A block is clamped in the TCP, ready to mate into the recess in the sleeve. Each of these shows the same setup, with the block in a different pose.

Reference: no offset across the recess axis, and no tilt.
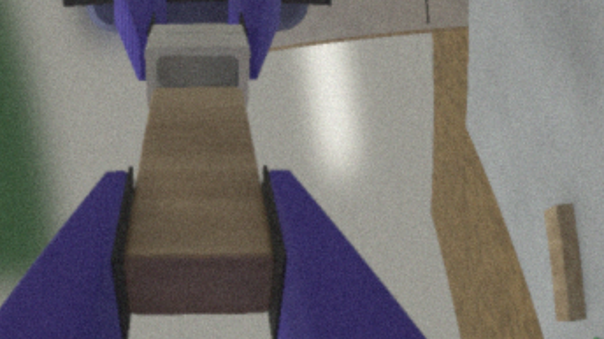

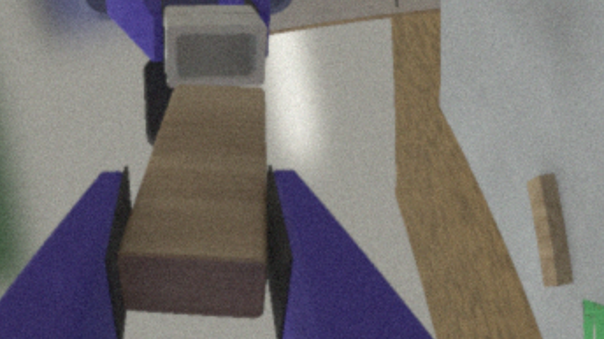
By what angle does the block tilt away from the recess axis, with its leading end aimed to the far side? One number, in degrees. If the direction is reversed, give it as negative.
3

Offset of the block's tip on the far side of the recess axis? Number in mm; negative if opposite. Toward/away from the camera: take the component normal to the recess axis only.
2.4

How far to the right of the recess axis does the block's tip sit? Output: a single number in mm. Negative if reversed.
-3.2

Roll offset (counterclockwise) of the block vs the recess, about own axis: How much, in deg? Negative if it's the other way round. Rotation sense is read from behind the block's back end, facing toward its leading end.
0

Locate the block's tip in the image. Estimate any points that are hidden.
(219, 107)

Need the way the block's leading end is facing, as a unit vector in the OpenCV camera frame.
[0.07, -0.61, 0.79]

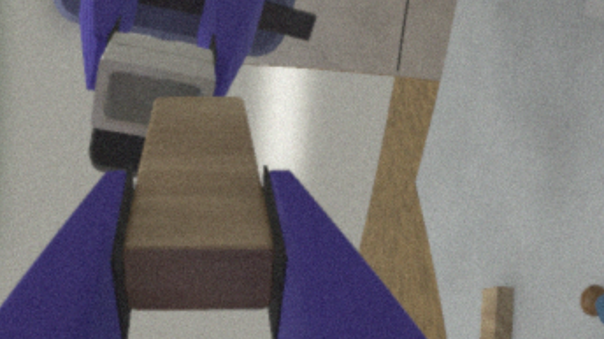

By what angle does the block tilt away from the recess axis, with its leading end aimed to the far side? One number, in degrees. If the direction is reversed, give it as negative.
3

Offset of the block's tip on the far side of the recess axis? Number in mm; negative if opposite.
1.8

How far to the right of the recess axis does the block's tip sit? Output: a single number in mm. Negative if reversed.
11.1

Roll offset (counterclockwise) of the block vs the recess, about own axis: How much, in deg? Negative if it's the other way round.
13

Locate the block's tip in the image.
(199, 119)

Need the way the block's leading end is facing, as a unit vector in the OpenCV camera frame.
[-0.02, -0.55, 0.83]
